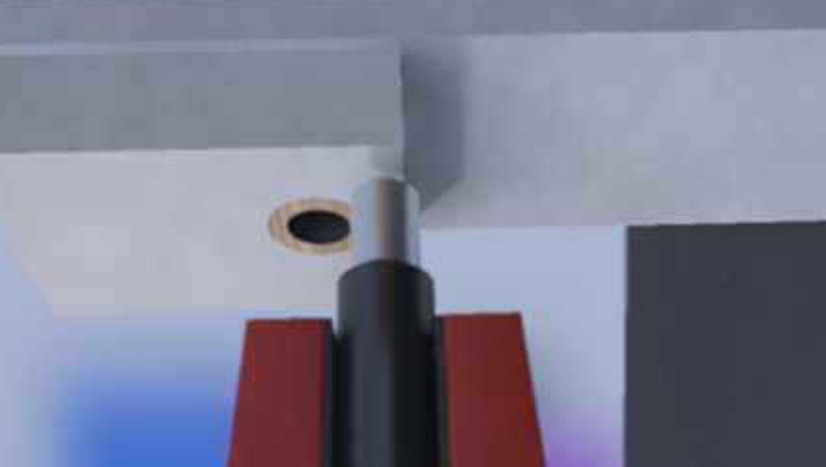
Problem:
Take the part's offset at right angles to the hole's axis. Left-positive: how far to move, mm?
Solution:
9 mm
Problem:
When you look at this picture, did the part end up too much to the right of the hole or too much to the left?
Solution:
right
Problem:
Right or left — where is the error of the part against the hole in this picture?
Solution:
Right
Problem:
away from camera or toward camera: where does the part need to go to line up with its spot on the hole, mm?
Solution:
away from camera, 13 mm
